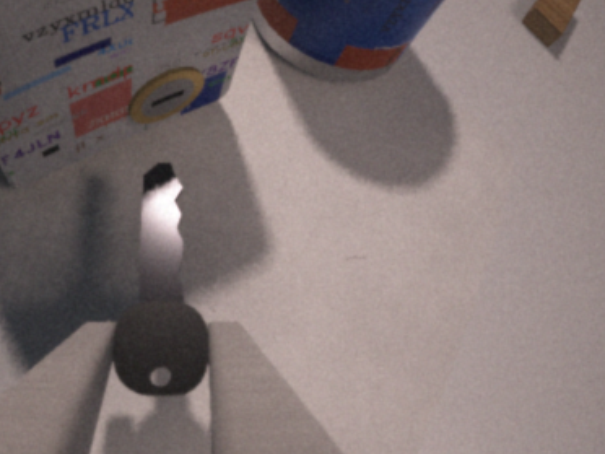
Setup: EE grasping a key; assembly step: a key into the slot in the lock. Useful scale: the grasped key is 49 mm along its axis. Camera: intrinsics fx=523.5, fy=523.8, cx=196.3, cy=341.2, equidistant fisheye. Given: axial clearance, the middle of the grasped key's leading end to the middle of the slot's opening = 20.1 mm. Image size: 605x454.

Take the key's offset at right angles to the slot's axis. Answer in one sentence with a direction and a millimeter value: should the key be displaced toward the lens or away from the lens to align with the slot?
It should be displaced 12.1 mm away from the lens.
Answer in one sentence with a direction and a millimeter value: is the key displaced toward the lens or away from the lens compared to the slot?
It is displaced 12.1 mm toward the lens.
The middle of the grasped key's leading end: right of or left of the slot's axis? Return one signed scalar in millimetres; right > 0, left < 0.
-8.7
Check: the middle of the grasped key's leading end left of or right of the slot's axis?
left
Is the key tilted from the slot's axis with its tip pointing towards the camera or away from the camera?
away
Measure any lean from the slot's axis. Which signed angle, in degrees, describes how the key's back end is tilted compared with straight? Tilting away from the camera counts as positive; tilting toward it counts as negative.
-15°
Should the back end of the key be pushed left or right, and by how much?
Right, 26°
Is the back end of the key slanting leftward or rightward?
It slants leftward.
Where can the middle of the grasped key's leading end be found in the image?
(165, 165)
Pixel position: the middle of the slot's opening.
(167, 98)
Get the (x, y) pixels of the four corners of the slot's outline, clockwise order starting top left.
(151, 102), (184, 88), (183, 94), (151, 107)
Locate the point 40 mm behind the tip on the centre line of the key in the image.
(161, 348)
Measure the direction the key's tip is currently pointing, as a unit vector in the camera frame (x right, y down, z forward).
[0.00, -0.98, 0.20]
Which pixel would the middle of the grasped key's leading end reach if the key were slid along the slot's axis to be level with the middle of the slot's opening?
(123, 96)
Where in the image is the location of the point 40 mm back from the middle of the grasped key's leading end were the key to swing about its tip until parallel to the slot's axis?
(258, 326)
